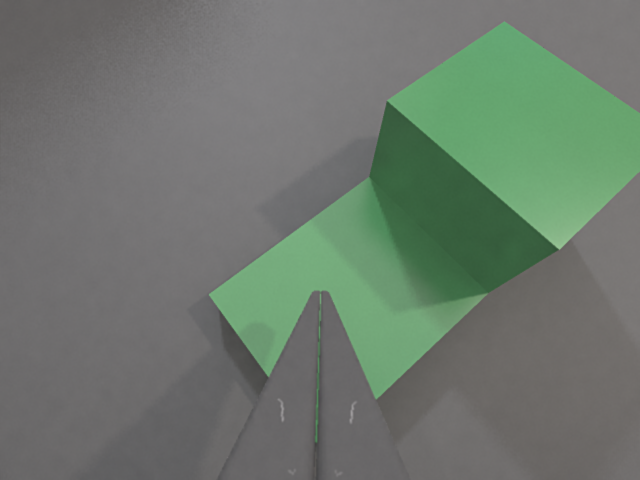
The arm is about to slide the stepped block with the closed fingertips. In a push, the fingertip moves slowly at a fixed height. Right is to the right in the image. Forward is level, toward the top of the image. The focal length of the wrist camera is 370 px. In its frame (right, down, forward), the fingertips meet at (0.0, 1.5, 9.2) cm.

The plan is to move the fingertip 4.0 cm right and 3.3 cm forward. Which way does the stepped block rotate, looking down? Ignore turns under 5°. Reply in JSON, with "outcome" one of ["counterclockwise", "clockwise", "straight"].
{"outcome": "straight"}

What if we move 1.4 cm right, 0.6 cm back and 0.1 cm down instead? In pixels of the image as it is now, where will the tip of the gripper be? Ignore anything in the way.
(377, 323)

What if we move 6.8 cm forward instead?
(320, 90)

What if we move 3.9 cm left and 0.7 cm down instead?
(172, 305)

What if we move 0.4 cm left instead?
(305, 299)

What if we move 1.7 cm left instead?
(253, 299)

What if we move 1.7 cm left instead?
(250, 299)

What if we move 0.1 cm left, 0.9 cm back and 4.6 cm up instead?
(314, 283)
